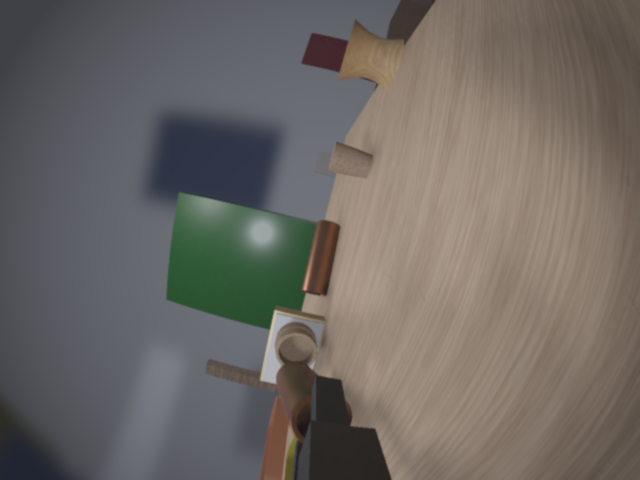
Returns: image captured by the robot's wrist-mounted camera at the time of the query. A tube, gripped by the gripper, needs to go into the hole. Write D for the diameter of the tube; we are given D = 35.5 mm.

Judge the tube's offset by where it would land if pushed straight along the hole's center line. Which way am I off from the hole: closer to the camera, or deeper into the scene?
Deeper into the scene.
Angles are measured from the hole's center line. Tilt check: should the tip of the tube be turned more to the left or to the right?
right
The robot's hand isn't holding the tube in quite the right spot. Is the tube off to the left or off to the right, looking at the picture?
It's off to the left.
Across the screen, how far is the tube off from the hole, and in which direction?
2 mm to the left
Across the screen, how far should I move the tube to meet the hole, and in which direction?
2 mm to the right
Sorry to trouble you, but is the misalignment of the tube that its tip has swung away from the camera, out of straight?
Yes
